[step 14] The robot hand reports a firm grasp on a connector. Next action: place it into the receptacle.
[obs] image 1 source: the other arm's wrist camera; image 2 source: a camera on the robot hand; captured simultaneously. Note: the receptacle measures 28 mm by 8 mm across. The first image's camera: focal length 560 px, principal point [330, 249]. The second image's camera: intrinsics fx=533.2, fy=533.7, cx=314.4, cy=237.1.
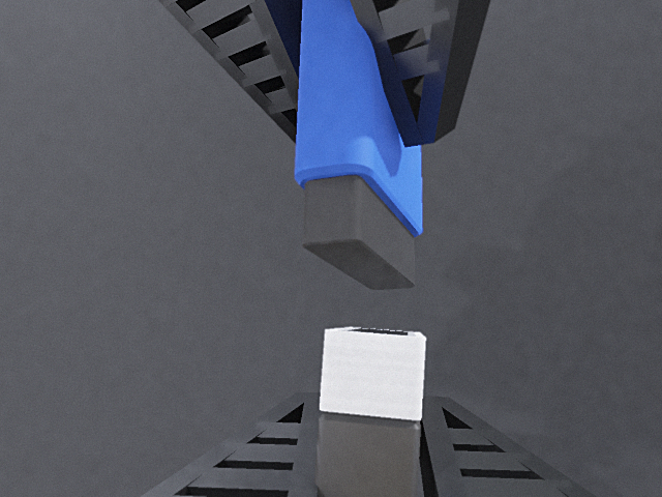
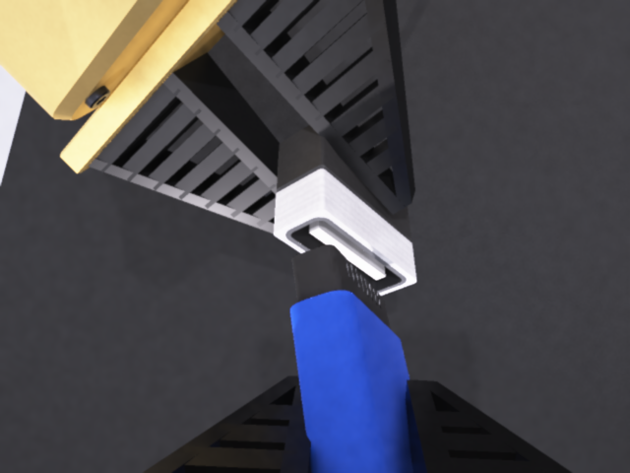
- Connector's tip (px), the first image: [365, 269]
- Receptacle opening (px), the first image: [380, 331]
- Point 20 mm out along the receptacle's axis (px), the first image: [389, 198]
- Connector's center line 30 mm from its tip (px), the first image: [367, 79]
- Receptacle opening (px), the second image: [349, 259]
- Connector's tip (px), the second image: [342, 280]
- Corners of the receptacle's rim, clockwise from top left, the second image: [287, 234], [320, 218], [404, 280], [373, 292]
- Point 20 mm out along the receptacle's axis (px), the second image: [353, 354]
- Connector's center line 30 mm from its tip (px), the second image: [375, 457]
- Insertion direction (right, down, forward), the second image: [0.00, -0.82, 0.58]
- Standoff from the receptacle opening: 8.5 mm
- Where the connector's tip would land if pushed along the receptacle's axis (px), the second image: [341, 241]
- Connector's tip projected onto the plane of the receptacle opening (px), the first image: [361, 331]

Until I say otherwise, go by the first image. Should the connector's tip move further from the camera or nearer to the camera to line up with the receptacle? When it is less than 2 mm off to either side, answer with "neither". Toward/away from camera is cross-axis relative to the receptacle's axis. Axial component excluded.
Further

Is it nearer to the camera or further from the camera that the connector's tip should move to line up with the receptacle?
Further

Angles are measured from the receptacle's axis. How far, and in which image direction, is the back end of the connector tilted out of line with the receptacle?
3° to the left

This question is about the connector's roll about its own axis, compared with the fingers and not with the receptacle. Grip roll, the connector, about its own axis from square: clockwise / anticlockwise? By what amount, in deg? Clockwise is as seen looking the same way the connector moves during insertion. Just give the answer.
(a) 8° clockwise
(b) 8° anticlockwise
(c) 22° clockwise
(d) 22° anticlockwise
d

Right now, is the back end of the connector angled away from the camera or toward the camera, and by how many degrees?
Away from the camera, 9 degrees

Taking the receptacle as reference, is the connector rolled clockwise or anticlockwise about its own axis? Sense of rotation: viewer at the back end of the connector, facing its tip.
Clockwise

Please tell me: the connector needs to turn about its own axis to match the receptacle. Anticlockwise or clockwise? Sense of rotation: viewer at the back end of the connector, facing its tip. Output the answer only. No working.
Anticlockwise

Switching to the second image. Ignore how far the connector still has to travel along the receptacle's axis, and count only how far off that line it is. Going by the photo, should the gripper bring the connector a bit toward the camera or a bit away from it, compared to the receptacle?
A bit away from the camera, 6.2 mm.
